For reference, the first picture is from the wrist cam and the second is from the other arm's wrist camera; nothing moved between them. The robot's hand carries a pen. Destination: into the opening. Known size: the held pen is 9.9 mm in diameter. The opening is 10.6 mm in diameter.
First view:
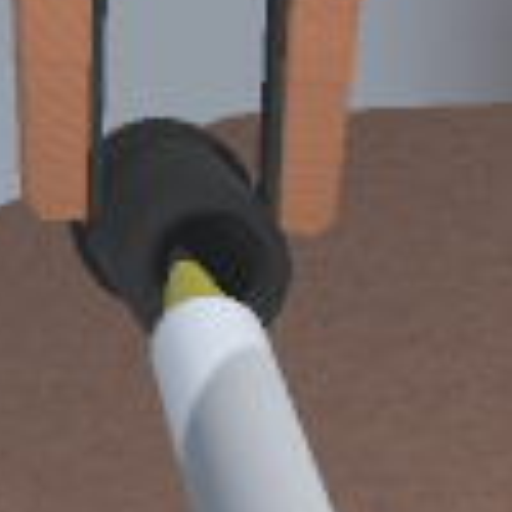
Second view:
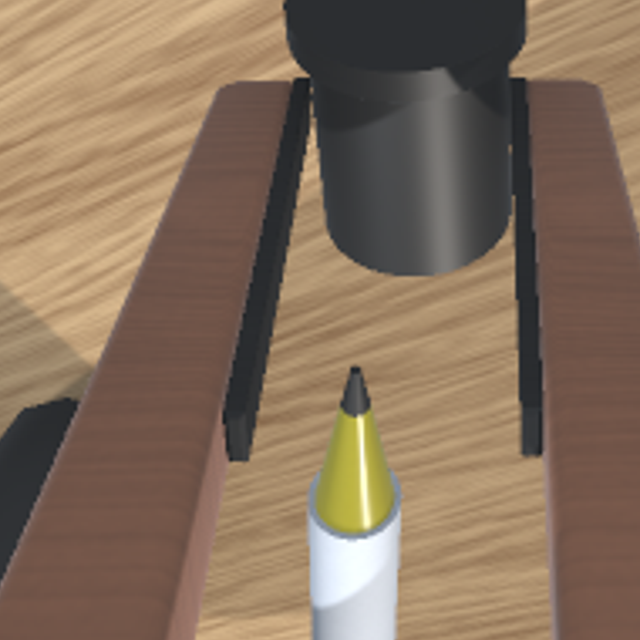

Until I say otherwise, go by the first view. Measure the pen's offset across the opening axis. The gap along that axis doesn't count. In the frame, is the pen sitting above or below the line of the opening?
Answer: Above

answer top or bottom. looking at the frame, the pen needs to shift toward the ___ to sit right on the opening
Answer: bottom

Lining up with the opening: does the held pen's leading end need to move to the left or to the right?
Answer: Right

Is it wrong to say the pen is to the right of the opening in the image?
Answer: Yes

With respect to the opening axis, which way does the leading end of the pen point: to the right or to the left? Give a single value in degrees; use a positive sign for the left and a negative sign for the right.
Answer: -5

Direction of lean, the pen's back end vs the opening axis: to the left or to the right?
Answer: Left

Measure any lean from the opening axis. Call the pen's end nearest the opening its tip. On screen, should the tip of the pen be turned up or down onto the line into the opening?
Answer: down
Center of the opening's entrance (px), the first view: (207, 271)
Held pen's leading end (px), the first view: (178, 253)
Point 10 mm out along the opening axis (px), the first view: (229, 299)
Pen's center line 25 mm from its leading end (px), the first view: (212, 361)
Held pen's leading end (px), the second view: (355, 369)
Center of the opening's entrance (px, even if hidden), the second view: (418, 209)
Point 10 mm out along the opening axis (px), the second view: (423, 285)
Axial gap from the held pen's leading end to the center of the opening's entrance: 15 mm
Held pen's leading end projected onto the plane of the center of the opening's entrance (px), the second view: (344, 253)
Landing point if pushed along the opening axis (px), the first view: (146, 212)

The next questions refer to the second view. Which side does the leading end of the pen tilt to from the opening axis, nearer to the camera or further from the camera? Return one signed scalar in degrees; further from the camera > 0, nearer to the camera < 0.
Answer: -6

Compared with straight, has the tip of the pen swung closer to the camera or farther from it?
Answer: closer
